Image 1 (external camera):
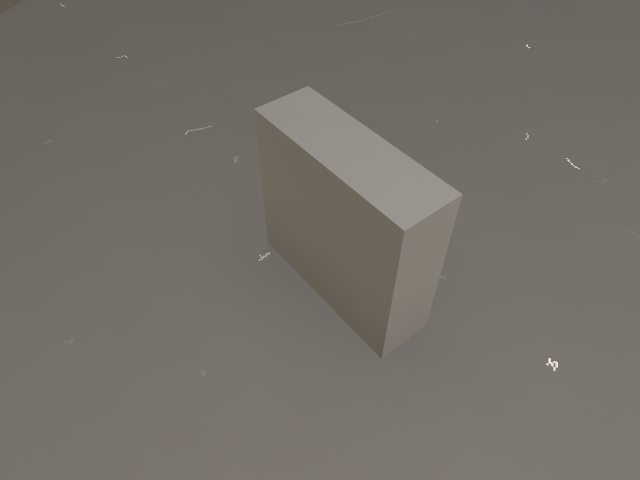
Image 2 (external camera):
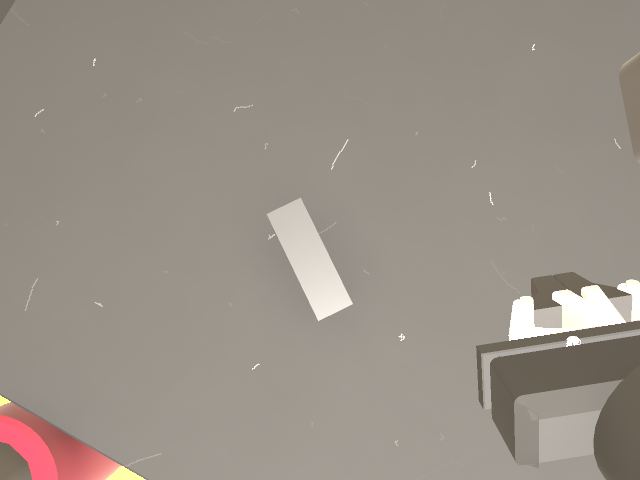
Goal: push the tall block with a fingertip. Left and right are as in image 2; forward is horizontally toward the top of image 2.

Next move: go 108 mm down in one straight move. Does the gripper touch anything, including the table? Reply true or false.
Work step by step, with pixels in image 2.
Path of the gripper's tip: (552, 292) to (479, 291)
Height above the table: 142 mm to 33 mm
Nothing is in the way.
Answer: false
